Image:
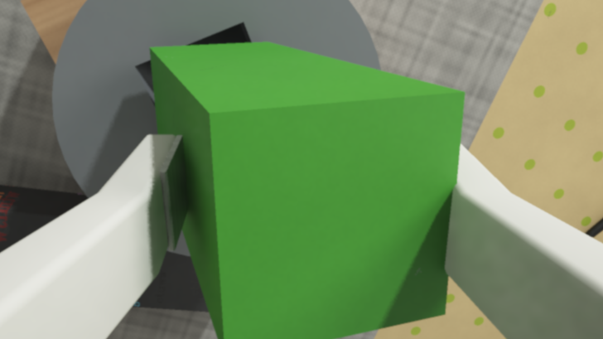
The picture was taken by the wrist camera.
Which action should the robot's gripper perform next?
Swing the held part's tail end 9 deg left and 4 deg toward the bottom of the picture, pivoting on its tip. Twist it 20 deg counterclockwise, as seen from its tail end. Then guide it straight in.
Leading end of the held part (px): (214, 103)
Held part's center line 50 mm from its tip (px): (259, 146)
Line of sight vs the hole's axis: 14 deg
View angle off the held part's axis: 15 deg
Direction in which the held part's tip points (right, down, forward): [-0.30, -0.29, 0.91]
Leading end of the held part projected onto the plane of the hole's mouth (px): (213, 97)
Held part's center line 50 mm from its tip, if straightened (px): (221, 165)
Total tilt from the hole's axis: 10 deg
